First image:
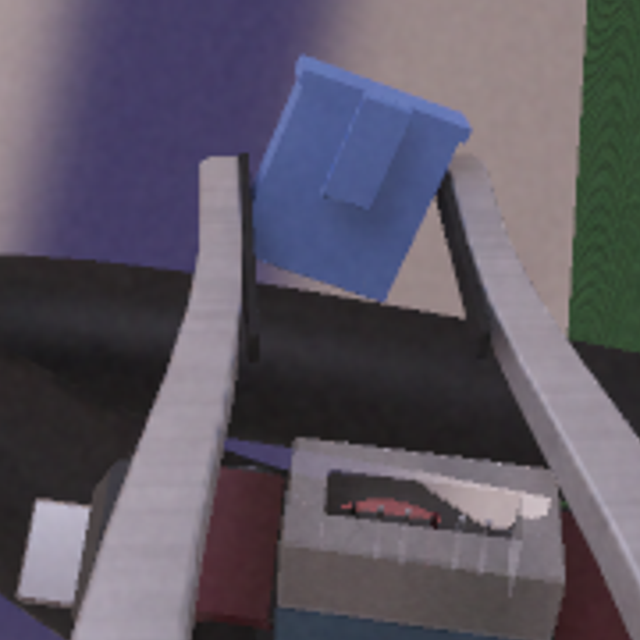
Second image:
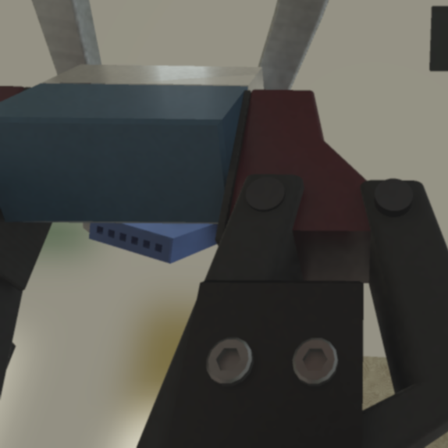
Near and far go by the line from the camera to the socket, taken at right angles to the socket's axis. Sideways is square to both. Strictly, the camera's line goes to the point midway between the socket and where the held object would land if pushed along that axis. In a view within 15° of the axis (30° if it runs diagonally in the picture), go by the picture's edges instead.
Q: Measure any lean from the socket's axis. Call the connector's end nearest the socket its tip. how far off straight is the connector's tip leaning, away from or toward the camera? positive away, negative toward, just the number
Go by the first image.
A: -19°
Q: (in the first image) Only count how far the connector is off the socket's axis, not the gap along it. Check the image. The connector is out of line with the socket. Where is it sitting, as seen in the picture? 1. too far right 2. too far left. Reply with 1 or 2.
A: 2
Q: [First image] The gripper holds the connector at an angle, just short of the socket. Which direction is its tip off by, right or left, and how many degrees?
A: Left, 18 degrees
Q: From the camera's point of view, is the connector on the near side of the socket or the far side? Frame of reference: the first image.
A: The far side.
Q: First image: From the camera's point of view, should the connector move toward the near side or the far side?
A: Toward the near side.
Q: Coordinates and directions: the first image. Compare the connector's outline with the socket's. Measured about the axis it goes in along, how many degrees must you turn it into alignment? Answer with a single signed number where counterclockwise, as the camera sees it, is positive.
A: -7 degrees
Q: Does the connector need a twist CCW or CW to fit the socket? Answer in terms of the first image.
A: It needs a 7° twist CW.
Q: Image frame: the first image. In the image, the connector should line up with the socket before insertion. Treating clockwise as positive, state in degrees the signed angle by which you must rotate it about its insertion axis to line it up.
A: +7°
